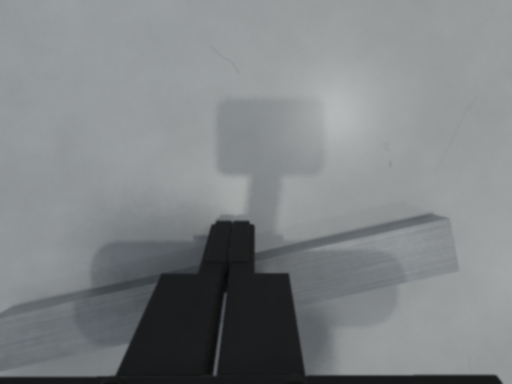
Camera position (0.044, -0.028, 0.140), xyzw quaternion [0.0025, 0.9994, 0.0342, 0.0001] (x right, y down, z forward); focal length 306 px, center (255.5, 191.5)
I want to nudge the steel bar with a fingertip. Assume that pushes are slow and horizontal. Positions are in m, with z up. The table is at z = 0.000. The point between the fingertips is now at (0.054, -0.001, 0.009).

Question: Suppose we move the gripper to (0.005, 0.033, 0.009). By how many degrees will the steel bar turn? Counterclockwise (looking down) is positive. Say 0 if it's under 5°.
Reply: -20

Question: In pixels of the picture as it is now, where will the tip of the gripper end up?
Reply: (344, 309)

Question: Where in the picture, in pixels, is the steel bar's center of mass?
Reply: (222, 289)
